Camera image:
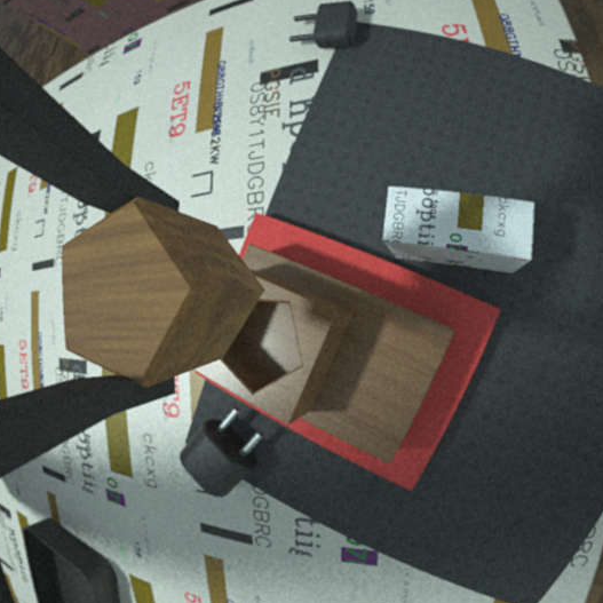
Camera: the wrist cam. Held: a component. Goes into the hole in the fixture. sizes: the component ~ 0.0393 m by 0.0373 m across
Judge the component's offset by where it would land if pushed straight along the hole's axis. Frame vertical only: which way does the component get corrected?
Toward the bottom
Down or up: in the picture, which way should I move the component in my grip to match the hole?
down
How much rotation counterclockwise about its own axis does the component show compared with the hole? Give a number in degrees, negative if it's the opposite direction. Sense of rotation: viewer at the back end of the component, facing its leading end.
25
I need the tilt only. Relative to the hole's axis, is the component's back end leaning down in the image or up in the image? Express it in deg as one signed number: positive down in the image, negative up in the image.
4
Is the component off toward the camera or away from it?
toward
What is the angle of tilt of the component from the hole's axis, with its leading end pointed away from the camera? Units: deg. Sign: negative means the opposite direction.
8
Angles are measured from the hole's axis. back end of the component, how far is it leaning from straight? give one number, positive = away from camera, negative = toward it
-8°
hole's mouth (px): [256, 342]
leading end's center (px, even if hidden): [201, 293]
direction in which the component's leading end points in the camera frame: [0.22, -0.04, 0.98]
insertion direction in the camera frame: [0.35, 0.02, 0.94]
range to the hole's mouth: 16.1 cm
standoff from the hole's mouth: 44.7 mm
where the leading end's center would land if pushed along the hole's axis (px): [265, 300]
